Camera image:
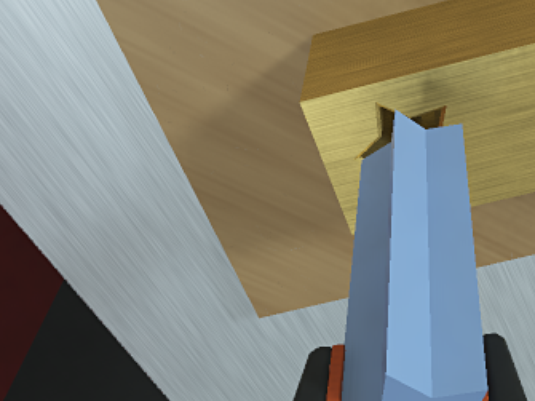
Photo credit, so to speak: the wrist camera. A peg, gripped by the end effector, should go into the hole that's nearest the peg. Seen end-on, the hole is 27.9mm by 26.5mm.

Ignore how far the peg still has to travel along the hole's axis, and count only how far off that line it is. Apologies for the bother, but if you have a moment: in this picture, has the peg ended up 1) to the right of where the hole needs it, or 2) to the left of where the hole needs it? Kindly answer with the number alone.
1
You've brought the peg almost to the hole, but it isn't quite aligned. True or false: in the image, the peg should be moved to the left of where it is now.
True
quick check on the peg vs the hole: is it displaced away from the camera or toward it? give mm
toward the camera, 10 mm
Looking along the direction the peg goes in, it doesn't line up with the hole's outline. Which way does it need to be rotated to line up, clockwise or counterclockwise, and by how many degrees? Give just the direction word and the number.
counterclockwise 11
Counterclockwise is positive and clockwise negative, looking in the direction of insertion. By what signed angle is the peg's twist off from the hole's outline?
-11°
